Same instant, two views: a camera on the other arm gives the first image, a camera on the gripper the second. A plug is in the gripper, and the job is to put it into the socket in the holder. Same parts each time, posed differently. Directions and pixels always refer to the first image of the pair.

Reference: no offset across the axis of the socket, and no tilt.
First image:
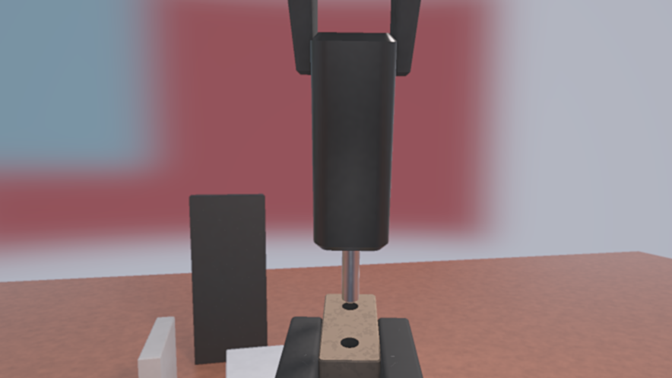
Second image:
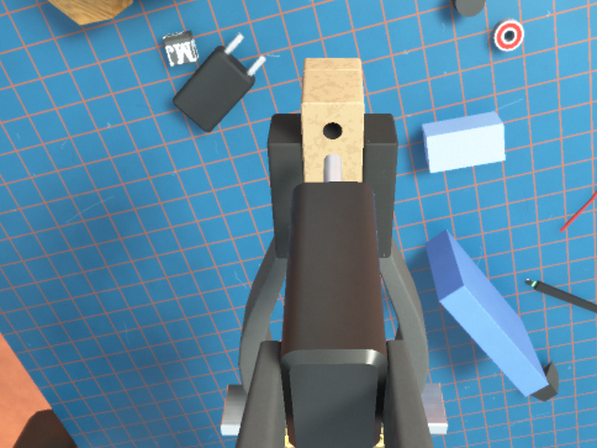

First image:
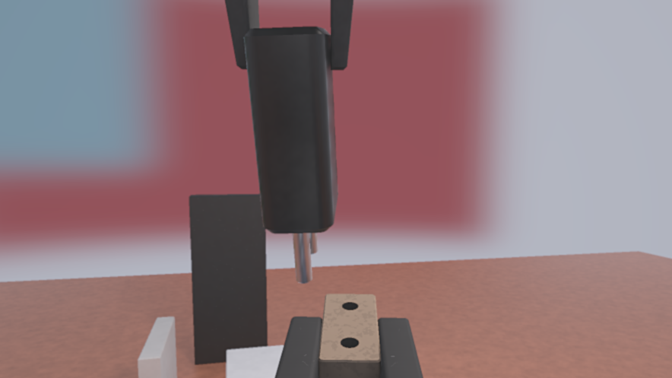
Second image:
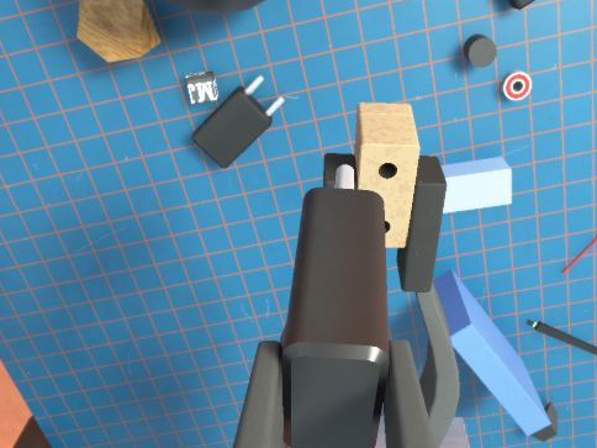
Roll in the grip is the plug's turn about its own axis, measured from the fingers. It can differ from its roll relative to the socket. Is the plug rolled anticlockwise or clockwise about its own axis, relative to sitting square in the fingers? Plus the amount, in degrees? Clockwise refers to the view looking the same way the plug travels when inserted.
Clockwise, 2.9°

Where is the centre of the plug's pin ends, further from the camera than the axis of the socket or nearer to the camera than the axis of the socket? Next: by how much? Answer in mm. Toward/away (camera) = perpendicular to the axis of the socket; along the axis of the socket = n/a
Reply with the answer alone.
Further, 8.8 mm
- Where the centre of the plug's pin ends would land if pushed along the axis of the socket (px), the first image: (308, 307)

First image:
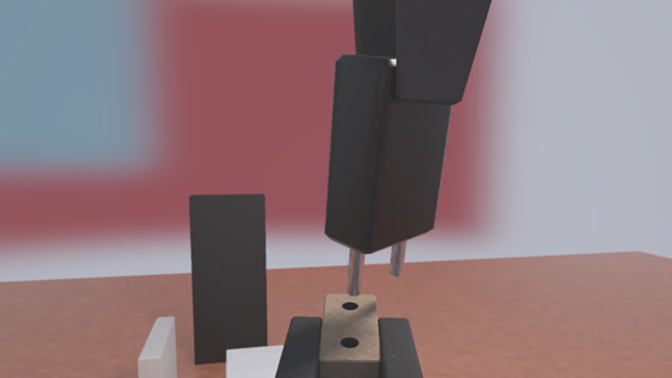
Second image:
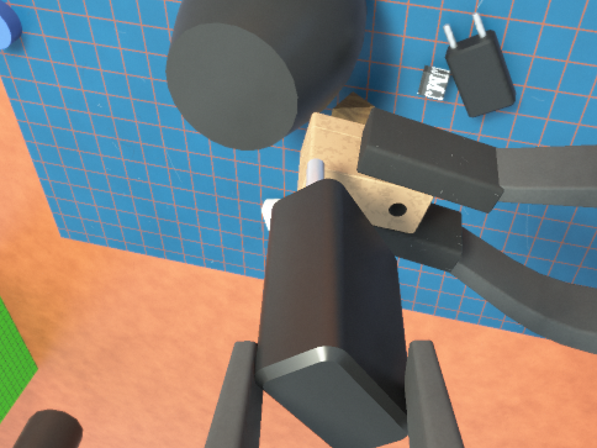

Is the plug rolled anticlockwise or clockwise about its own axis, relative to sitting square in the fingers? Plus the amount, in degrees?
Anticlockwise, 30.5°

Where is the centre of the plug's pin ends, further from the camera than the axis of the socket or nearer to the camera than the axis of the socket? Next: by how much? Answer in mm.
Further, 10.3 mm
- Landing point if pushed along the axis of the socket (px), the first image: (374, 305)

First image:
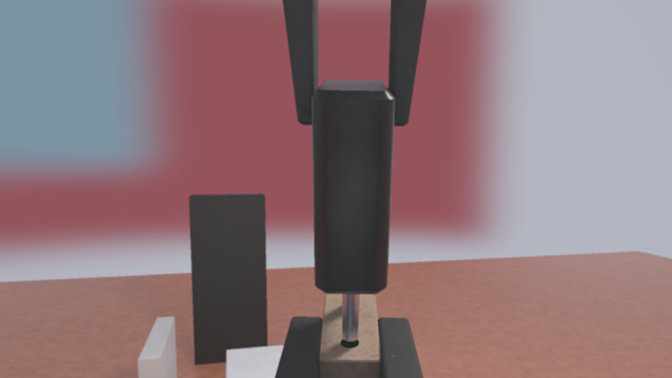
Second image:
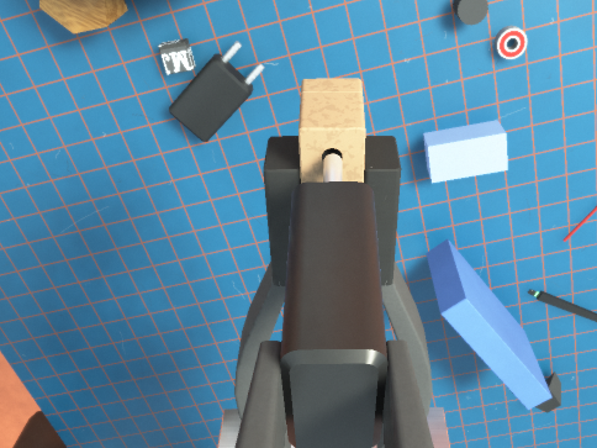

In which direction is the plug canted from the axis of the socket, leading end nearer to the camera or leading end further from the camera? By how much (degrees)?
0.0°

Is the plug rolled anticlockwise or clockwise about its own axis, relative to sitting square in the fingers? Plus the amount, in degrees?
0.0°

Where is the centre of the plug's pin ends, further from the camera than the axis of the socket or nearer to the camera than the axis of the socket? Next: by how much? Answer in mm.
0.0 mm
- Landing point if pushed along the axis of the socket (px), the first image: (350, 323)

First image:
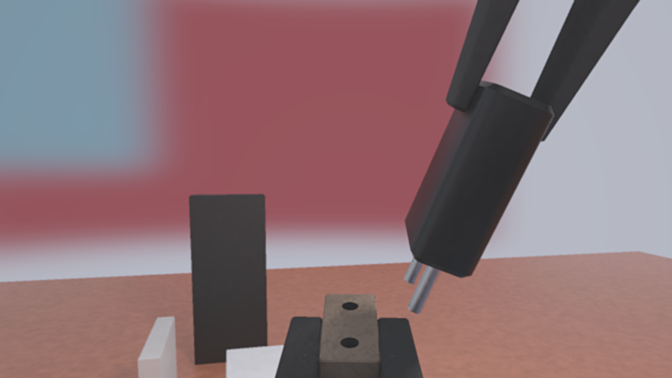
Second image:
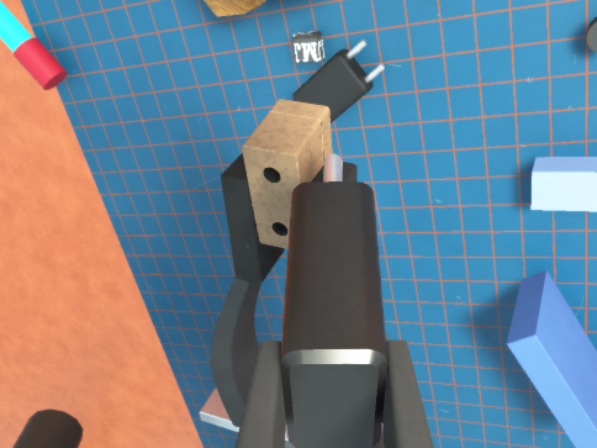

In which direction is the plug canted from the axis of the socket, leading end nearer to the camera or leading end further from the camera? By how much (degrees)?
Nearer, 2.5°

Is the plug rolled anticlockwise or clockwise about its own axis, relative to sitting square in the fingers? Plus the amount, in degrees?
0.0°

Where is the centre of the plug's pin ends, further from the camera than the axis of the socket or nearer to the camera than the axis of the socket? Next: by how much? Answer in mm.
Further, 12.0 mm
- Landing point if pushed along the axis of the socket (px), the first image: (411, 304)

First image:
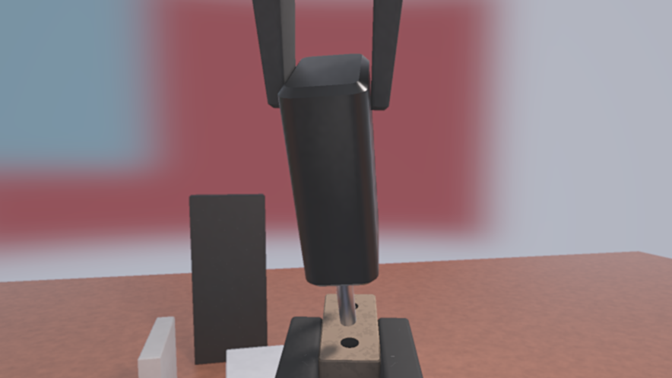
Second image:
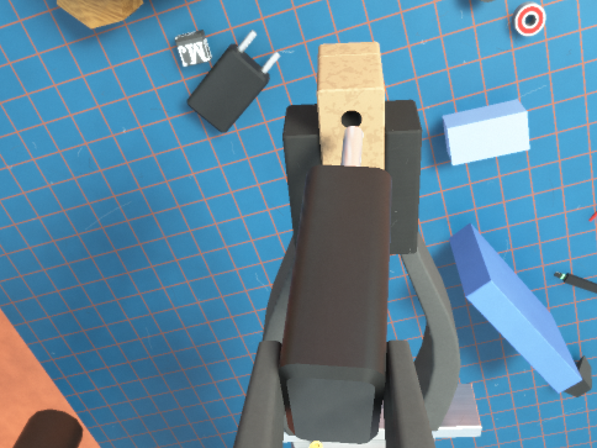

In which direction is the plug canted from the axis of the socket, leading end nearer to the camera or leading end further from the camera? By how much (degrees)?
Further, 9.5°

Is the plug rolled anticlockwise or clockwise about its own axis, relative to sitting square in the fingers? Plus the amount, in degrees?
Anticlockwise, 0.4°

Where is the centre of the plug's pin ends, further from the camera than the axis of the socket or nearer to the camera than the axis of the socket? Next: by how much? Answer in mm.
Further, 1.9 mm
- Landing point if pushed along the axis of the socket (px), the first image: (349, 319)
